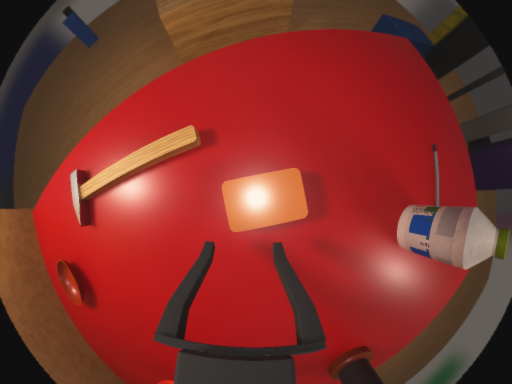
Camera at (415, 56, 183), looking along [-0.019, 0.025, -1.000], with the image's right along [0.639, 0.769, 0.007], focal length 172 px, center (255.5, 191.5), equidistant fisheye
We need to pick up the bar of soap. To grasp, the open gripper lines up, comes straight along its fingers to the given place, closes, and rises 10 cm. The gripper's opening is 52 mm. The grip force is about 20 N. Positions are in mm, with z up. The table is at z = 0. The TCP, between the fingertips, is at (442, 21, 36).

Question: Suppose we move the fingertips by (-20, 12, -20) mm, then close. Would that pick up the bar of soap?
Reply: No

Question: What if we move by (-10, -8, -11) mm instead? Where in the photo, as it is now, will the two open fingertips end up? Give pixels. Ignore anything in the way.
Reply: (204, 239) and (258, 240)

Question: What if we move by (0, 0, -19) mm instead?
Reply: (218, 239) and (270, 240)

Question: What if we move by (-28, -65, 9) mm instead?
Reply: (148, 261) and (196, 268)

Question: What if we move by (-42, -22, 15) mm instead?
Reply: (161, 225) and (219, 228)

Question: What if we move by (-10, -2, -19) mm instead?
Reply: (211, 233) and (263, 234)

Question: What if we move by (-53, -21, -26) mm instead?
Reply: (175, 211) and (221, 212)
